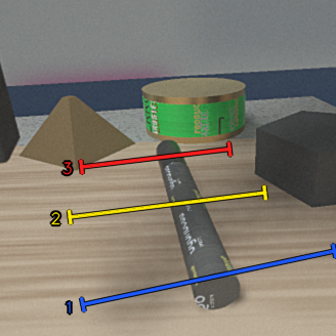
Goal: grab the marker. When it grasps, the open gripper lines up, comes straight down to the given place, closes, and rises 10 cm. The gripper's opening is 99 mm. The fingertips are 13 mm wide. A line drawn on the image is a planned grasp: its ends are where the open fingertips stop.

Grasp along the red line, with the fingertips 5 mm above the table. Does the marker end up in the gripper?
Yes
